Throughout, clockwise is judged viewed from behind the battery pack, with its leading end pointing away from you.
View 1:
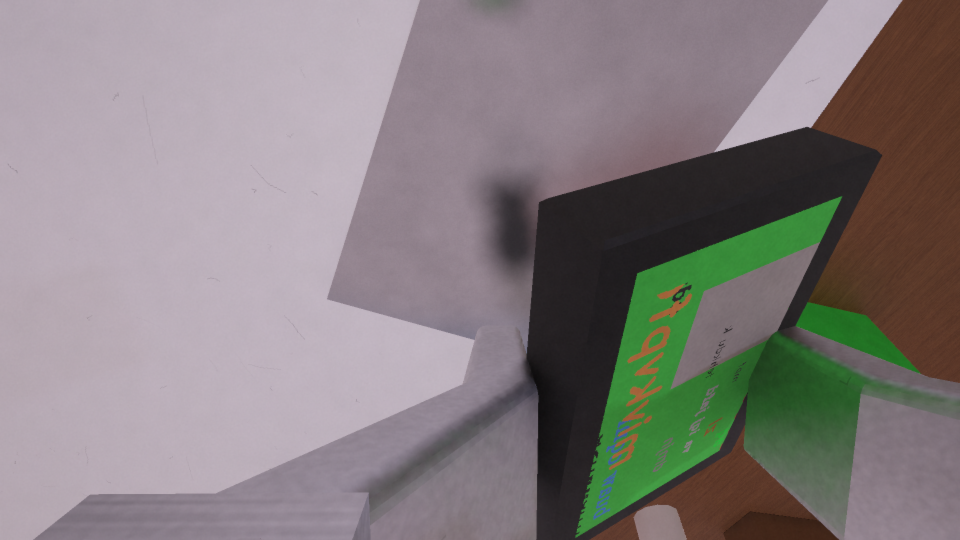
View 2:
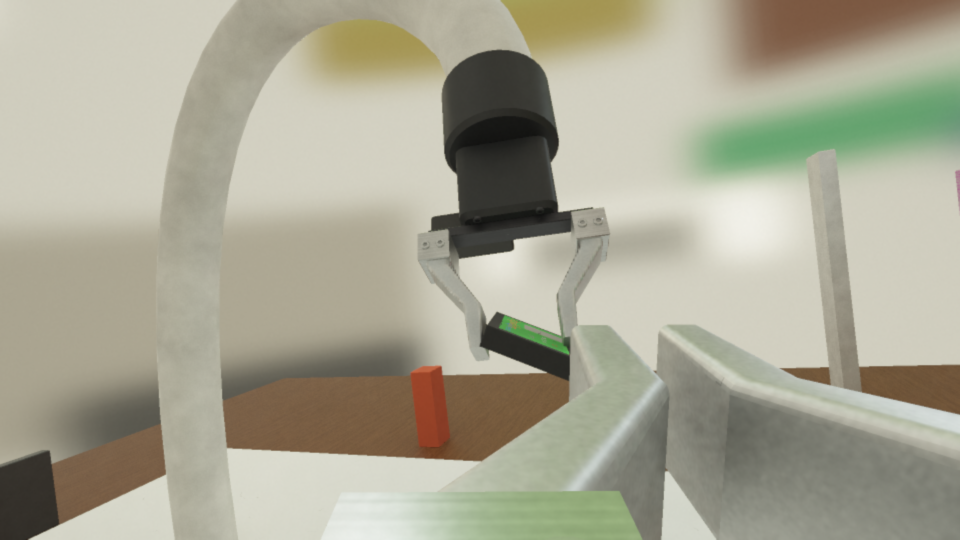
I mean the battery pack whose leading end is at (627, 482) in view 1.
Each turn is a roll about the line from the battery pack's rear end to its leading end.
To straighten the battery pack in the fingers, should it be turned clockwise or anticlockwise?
Clockwise
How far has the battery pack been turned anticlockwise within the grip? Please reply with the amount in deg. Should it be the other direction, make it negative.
28
